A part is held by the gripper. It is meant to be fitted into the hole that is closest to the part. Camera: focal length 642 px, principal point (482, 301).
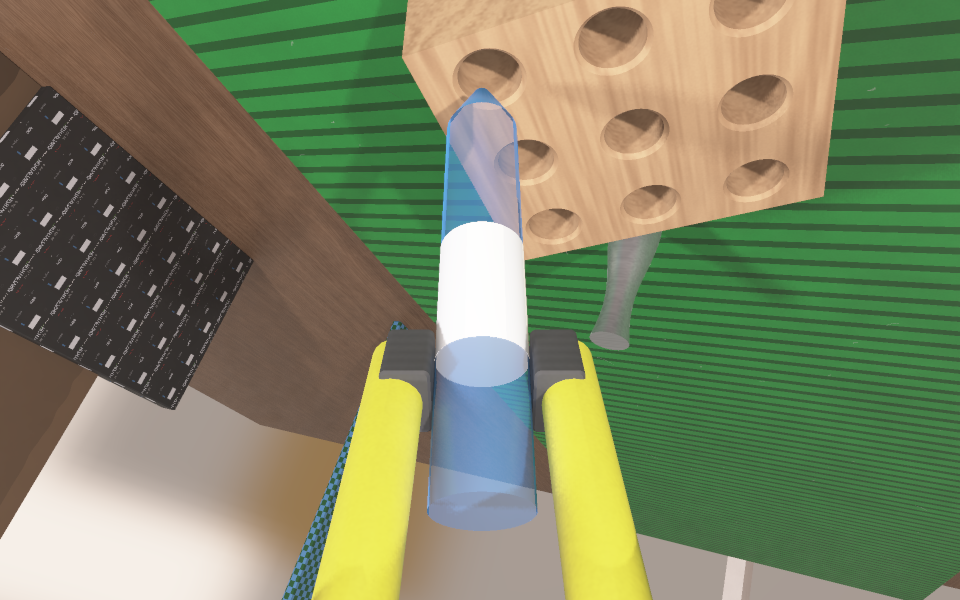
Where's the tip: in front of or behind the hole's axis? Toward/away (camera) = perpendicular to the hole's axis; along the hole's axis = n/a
In front
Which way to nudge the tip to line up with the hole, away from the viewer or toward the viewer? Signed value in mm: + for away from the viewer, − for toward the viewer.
4.6
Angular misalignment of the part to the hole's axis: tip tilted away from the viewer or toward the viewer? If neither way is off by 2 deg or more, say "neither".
Away
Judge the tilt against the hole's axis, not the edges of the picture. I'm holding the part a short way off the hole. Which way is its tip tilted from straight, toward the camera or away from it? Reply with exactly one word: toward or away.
away
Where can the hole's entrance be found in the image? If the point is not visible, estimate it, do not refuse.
(489, 80)
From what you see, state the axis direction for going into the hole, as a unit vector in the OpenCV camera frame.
[0.00, -0.85, 0.53]
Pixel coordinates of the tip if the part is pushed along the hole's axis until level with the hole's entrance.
(481, 67)
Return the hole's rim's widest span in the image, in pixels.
64
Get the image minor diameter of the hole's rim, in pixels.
53
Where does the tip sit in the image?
(481, 94)
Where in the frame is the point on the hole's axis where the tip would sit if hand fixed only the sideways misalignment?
(489, 107)
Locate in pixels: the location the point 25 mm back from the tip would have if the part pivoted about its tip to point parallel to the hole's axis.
(481, 158)
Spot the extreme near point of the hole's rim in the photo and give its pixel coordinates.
(489, 52)
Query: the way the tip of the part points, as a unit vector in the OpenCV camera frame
[0.00, -0.79, 0.61]
